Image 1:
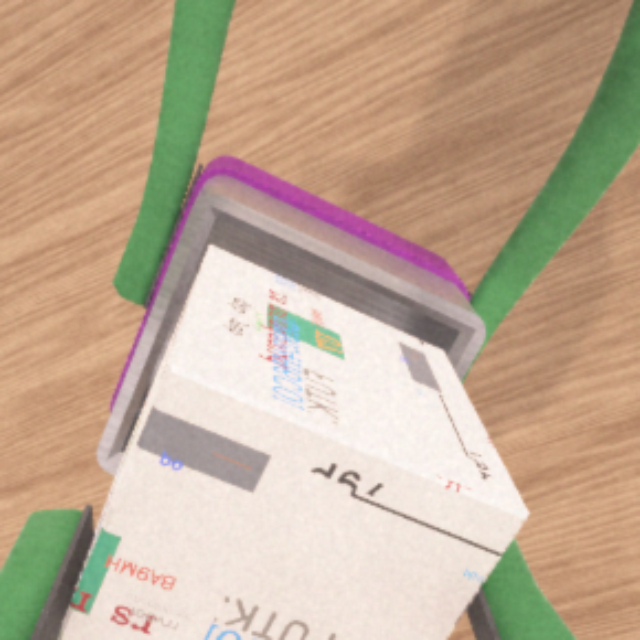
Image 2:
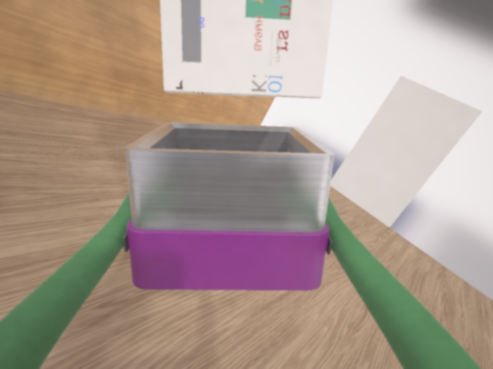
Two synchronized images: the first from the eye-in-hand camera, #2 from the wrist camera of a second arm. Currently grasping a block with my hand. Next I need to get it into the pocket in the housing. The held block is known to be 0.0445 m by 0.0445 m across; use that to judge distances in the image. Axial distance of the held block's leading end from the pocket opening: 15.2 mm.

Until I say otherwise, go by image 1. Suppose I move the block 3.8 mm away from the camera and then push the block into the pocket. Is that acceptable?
Yes. It's already straight, so go ahead.
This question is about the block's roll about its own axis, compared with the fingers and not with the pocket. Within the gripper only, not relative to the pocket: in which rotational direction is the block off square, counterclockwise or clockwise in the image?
Clockwise
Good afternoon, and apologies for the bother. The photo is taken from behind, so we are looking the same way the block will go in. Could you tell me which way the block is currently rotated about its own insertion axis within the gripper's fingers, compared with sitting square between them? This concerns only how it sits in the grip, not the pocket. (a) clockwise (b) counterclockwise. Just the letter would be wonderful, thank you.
a
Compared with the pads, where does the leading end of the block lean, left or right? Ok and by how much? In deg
0°
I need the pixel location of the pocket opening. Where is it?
(286,396)
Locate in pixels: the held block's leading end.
(277,407)
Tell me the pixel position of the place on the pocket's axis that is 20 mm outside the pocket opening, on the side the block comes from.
(287,437)
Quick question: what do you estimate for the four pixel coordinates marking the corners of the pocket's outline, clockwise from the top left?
(214,219), (462,334), (345,544), (118,456)
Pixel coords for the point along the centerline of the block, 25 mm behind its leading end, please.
(277,468)
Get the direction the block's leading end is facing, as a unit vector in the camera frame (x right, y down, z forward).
[-0.03, -0.46, 0.89]
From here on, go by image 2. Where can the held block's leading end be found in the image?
(241,93)
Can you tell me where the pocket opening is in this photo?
(232,134)
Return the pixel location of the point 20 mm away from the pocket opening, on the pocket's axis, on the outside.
(233,78)
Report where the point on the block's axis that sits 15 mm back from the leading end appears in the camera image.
(243,46)
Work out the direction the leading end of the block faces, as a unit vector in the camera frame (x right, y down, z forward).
[-0.04, 0.95, 0.32]
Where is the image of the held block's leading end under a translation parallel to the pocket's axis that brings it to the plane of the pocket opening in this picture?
(240,136)
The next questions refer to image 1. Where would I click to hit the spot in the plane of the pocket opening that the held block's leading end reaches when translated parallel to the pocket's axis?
(277,379)
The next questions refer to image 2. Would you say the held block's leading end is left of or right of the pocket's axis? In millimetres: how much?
3.1 mm right
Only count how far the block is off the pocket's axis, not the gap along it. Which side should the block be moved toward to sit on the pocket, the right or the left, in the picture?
left
